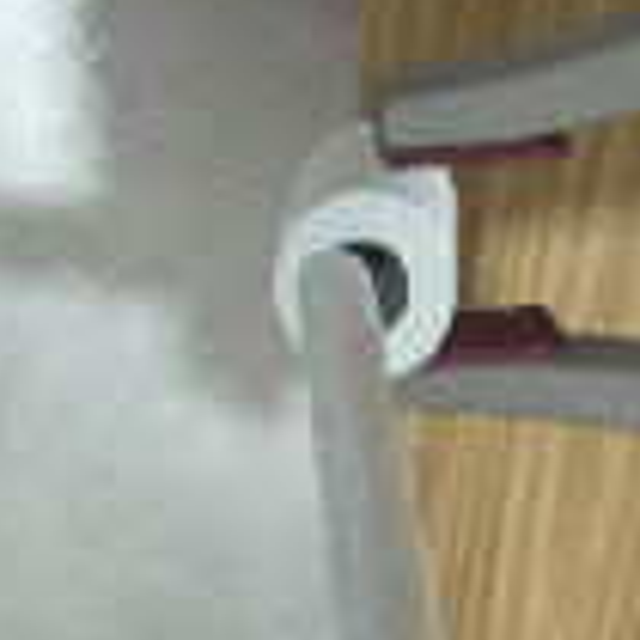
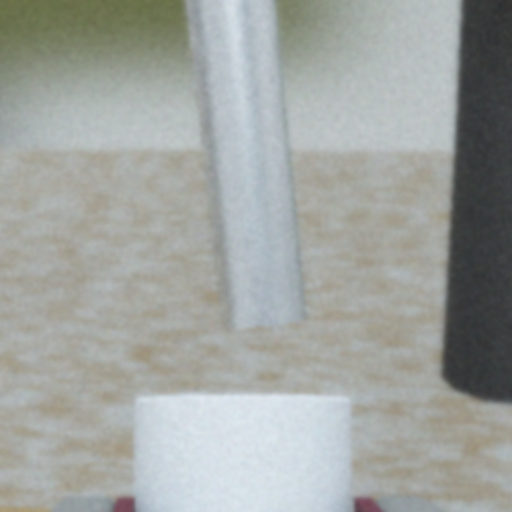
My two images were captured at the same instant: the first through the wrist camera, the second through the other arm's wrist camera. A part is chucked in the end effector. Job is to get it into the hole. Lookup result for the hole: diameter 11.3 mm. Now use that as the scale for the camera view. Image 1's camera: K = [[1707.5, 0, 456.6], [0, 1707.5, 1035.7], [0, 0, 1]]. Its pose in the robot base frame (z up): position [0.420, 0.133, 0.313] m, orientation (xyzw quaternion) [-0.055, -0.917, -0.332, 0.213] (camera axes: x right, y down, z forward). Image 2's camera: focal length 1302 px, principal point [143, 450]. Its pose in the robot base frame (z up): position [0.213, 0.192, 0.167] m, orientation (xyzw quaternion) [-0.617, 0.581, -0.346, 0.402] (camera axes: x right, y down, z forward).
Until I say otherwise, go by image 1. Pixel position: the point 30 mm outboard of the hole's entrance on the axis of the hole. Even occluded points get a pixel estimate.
[351, 372]
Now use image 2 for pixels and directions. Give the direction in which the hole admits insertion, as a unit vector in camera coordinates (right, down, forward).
[0.00, 1.00, 0.01]
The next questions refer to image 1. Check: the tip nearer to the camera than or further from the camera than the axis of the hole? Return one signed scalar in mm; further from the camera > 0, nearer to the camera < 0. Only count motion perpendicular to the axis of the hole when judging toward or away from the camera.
-1.7
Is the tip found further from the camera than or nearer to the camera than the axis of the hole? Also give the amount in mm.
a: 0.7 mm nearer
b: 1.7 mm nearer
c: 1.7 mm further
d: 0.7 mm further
b
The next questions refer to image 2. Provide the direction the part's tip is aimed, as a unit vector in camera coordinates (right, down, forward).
[0.12, 0.99, 0.12]
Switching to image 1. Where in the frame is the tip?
[334, 288]
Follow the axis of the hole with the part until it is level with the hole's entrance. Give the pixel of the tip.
[337, 269]
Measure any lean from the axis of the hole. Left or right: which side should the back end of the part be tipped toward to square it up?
Left
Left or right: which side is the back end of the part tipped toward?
Right
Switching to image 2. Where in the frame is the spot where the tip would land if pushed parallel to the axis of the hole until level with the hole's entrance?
[264, 398]
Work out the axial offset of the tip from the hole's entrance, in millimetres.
7.8
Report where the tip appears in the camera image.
[264, 324]
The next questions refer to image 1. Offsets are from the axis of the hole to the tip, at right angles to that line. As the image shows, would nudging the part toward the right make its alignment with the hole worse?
No
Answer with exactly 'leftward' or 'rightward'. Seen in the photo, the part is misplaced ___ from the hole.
leftward
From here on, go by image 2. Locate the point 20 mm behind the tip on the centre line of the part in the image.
[243, 130]
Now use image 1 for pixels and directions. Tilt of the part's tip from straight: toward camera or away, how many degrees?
Toward, 5°
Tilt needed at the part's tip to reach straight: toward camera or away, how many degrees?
Away, 5°
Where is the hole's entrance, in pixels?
[363, 290]
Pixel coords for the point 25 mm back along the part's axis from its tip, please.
[348, 383]
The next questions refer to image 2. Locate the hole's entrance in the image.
[242, 398]
